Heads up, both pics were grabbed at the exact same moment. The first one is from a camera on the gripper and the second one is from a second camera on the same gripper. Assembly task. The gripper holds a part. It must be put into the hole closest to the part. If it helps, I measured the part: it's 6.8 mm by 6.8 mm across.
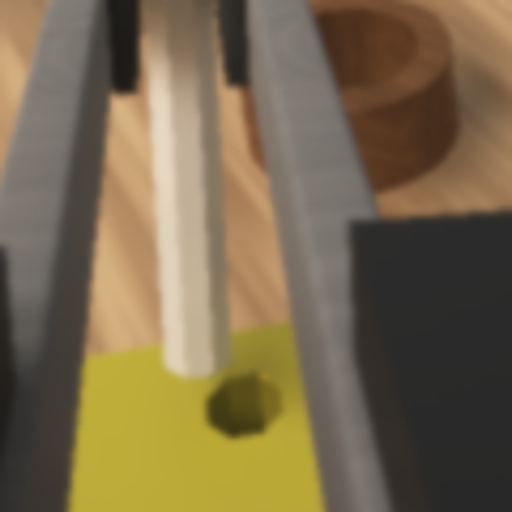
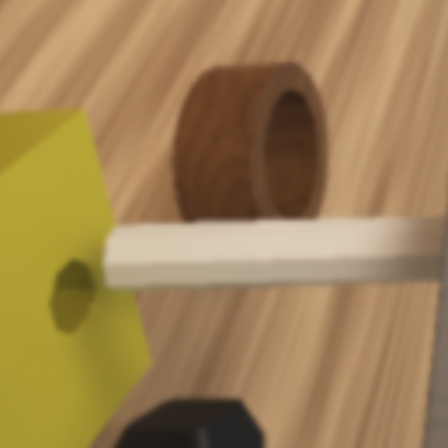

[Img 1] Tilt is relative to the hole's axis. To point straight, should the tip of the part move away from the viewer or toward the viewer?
away
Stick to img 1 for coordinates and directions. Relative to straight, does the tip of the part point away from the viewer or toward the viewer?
toward
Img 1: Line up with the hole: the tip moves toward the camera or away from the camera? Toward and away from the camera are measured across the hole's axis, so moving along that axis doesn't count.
toward
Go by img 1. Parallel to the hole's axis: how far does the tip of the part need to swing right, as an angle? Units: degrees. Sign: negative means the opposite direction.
7
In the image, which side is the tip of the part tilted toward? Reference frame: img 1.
Left
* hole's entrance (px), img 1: [244, 404]
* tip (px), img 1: [198, 359]
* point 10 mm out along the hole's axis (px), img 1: [230, 327]
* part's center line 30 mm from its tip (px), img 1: [183, 80]
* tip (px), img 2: [113, 258]
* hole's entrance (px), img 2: [73, 296]
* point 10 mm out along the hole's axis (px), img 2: [151, 296]
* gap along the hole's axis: 5.2 mm
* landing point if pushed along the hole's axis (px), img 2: [73, 258]
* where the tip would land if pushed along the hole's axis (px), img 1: [206, 398]
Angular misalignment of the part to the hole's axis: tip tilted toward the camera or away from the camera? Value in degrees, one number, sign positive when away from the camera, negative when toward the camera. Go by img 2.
-12
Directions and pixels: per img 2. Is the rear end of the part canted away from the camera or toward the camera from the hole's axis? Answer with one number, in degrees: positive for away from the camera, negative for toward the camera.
12
